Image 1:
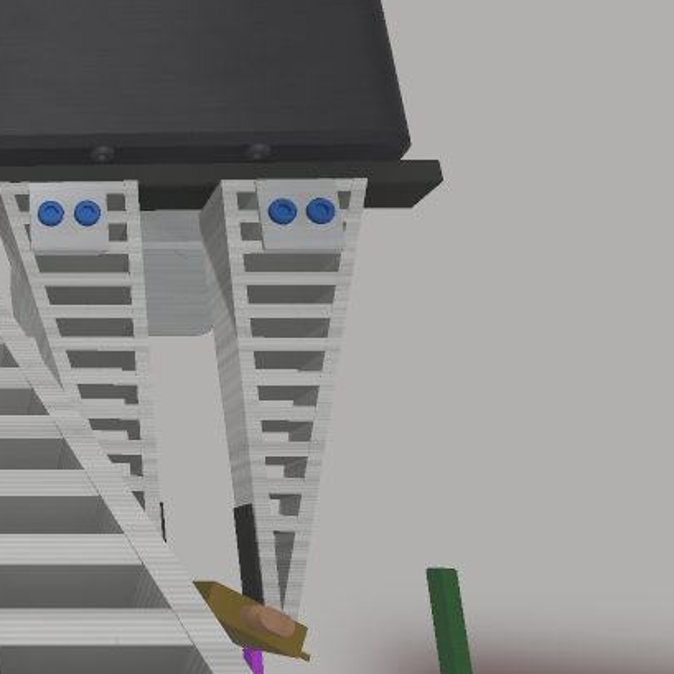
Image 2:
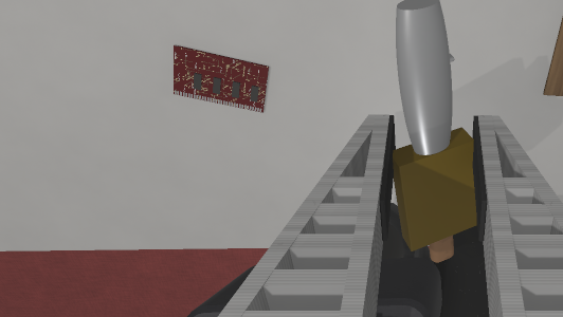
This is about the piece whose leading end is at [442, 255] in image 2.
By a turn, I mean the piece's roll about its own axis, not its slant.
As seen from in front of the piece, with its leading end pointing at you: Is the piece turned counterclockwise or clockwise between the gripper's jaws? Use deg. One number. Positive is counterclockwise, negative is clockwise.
-25

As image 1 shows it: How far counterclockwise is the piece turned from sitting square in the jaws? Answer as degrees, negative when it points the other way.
-25

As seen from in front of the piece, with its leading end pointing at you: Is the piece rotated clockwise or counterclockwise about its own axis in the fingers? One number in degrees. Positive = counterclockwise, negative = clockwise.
-25

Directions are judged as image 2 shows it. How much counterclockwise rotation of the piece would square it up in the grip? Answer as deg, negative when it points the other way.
-25
